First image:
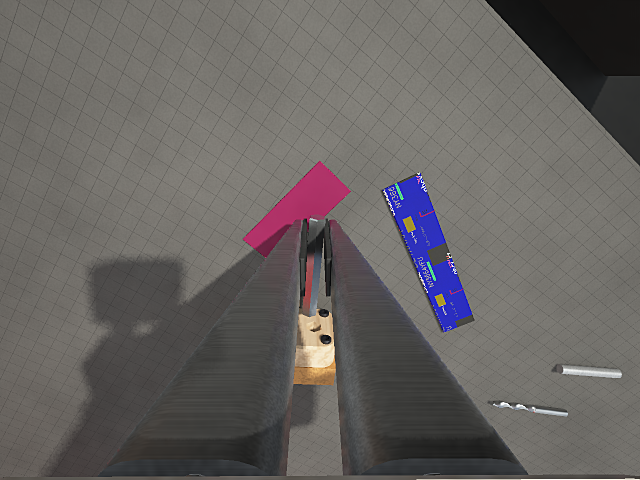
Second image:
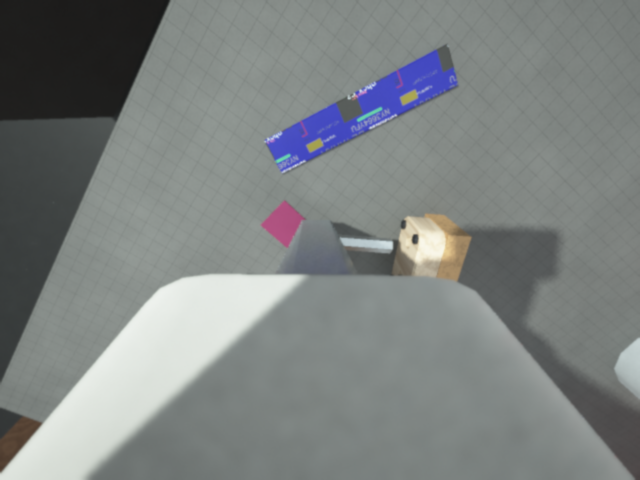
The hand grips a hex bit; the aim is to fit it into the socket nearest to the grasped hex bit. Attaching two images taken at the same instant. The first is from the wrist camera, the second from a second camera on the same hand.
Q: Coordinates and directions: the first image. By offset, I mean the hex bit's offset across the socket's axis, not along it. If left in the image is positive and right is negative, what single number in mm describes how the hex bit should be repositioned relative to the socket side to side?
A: -3.3 mm
